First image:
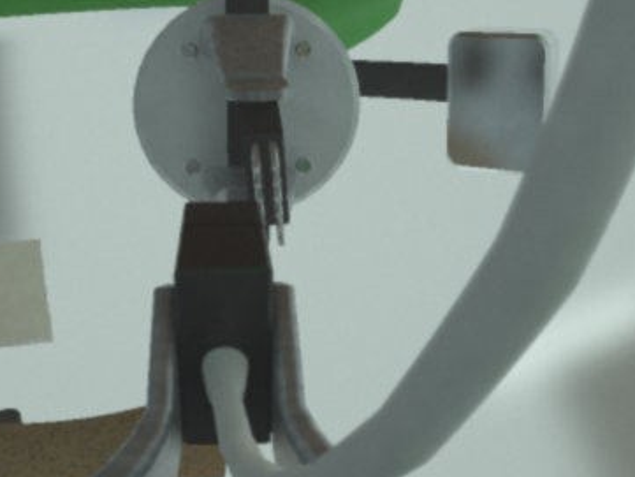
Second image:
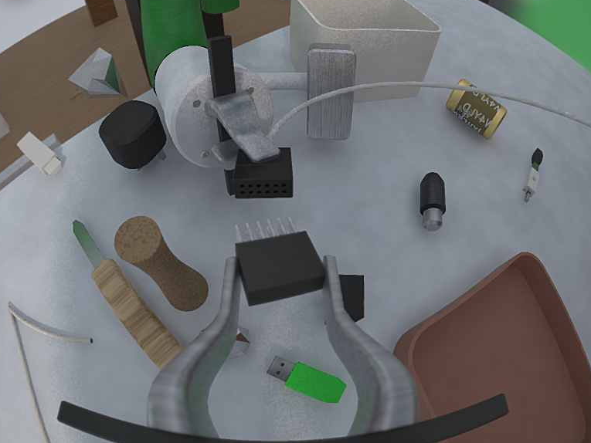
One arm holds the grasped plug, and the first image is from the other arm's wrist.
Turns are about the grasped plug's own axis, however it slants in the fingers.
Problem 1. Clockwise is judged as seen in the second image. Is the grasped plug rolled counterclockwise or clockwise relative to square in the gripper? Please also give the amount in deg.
Clockwise, 5.1 degrees

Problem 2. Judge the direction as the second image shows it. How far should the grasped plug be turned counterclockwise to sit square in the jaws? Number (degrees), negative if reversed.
5.1
